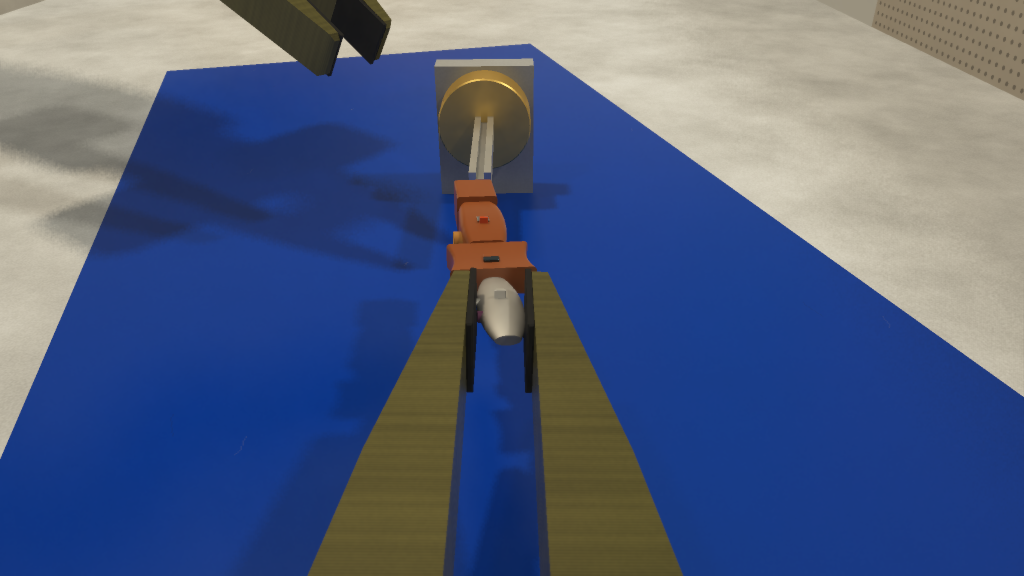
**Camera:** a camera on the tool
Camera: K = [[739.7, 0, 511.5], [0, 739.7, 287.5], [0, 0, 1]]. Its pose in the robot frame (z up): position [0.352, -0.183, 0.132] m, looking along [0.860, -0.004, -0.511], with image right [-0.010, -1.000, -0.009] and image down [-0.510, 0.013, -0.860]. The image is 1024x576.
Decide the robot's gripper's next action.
Swing the gripped cover's tail end 7° to the left and 4° away from the viewer, pivoting on its leading end. Move the gripped cover 1.9 mm to the right and 4.6 mm away from the viewer. Then slide it straight on.
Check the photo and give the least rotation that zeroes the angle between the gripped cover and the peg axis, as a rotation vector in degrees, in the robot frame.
[0, -3, -7]
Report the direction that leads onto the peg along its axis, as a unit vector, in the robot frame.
[1.00, 0.00, 0.00]
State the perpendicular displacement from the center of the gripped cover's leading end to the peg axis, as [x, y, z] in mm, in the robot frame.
[0.0, -1.3, -4.7]
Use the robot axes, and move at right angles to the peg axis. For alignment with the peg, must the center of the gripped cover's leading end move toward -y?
Yes
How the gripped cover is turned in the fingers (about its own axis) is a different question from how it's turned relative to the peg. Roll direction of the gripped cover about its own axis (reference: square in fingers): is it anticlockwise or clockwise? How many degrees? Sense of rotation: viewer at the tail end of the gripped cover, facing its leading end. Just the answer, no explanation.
0°
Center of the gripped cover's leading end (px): [472, 197]
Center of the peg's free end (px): [480, 182]
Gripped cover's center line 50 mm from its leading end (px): [490, 267]
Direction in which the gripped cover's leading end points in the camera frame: [-0.13, -0.45, 0.88]
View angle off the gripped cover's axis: 21°
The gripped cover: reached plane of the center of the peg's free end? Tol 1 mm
No
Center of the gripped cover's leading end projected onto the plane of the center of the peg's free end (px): [475, 169]
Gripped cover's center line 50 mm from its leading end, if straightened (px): [464, 279]
